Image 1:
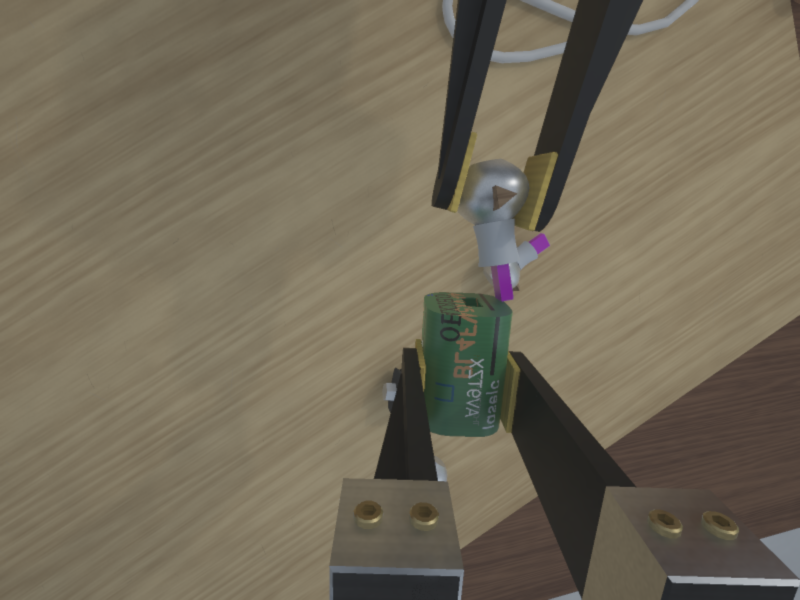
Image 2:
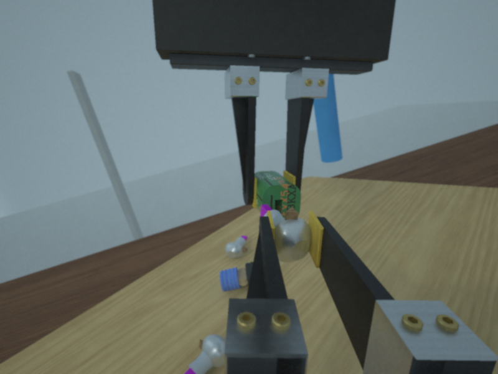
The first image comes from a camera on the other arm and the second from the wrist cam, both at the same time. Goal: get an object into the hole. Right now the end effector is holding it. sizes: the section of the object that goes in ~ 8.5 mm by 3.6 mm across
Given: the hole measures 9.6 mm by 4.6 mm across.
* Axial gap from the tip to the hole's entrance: 1.1 mm
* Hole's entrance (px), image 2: (278, 207)
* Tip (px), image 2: (263, 210)
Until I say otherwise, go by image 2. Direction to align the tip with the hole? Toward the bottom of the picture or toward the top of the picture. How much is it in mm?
0.9 mm up
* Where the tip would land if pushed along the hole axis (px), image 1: (503, 302)
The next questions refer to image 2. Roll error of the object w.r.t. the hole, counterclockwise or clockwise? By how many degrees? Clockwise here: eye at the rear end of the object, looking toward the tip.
0.0 degrees
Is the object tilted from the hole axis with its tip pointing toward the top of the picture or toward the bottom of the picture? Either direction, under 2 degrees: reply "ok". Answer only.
Up
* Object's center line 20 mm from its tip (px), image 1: (495, 233)
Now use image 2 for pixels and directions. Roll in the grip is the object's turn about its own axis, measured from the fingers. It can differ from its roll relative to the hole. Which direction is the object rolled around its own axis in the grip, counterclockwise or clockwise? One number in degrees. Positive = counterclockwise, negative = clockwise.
-2.6
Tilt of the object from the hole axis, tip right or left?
Left
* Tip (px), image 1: (504, 298)
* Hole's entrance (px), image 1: (471, 301)
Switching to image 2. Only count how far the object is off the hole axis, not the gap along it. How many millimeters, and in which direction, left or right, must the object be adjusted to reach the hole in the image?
10.1 mm, right
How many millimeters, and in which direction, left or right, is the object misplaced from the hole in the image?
10.1 mm, left
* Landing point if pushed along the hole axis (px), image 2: (262, 209)
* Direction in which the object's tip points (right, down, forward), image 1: [0.17, 0.98, 0.12]
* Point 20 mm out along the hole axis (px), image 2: (289, 220)
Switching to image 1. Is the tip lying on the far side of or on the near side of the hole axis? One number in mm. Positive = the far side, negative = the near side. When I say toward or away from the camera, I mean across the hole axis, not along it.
3.3
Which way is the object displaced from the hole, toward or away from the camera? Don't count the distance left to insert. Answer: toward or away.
away
